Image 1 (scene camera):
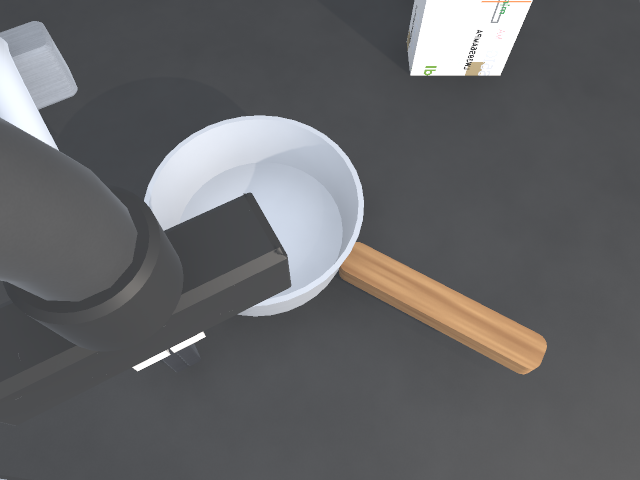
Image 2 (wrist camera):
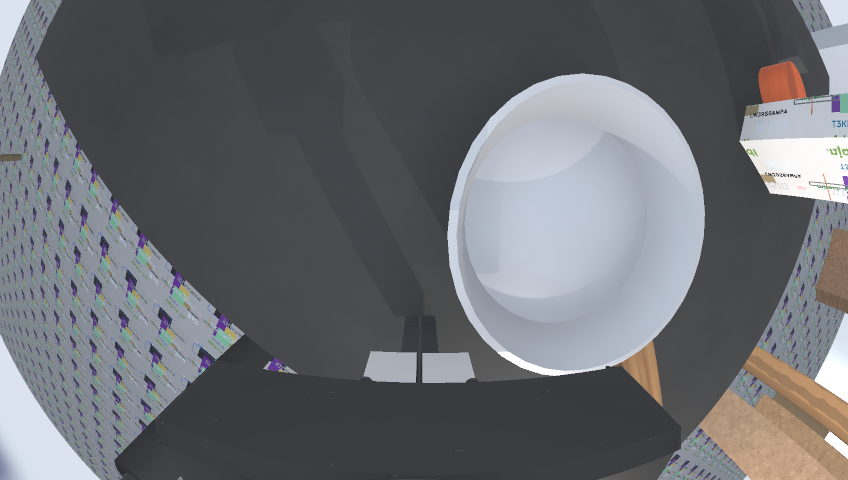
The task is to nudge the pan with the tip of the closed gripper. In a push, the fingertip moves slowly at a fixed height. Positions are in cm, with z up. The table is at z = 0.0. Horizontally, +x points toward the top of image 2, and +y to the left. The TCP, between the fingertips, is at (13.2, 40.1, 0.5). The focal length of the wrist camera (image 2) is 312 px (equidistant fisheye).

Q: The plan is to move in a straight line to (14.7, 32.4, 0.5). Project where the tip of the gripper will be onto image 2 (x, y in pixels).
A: (555, 299)

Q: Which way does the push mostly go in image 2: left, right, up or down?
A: right

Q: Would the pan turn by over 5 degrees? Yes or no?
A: Yes

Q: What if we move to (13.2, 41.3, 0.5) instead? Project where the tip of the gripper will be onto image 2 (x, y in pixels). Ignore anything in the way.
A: (397, 327)
